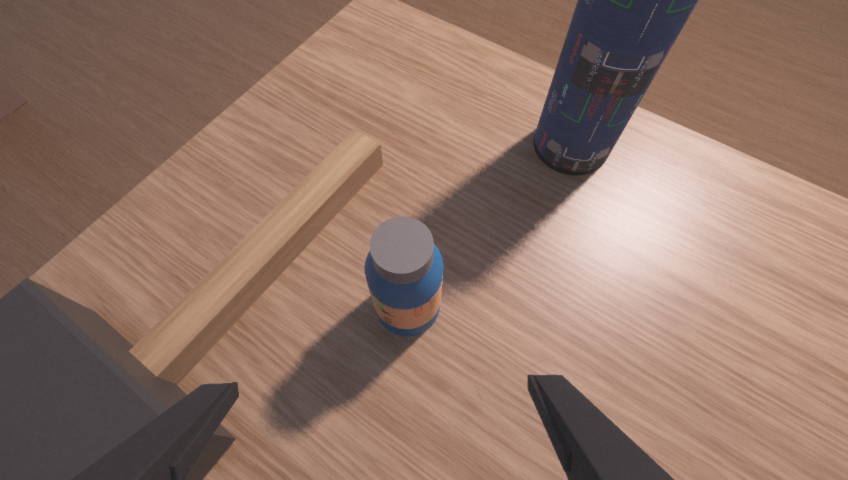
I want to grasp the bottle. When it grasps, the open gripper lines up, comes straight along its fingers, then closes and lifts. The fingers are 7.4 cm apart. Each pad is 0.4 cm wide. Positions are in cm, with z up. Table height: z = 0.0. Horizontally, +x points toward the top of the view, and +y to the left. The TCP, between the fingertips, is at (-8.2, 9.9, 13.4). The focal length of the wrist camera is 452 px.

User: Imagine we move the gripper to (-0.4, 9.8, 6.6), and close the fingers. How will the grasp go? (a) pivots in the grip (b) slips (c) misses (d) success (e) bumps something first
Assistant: d

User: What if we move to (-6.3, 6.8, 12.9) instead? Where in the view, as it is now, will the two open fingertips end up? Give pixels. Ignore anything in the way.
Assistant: (365, 323) and (623, 317)

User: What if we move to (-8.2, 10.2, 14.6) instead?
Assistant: (207, 380) and (523, 372)

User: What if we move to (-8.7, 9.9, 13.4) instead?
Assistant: (234, 408) and (529, 401)

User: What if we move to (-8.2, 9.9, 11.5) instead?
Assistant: (262, 399) and (514, 393)
